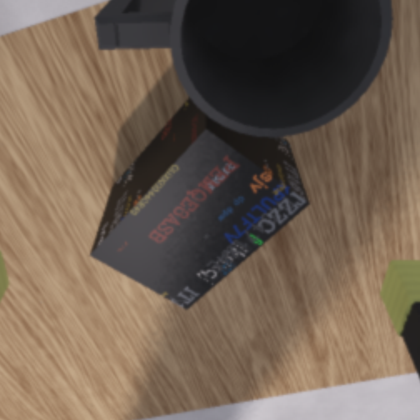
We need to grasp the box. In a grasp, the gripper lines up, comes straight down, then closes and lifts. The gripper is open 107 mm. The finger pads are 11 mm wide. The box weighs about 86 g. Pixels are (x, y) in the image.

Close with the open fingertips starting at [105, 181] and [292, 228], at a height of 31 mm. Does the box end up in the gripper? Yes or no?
Yes
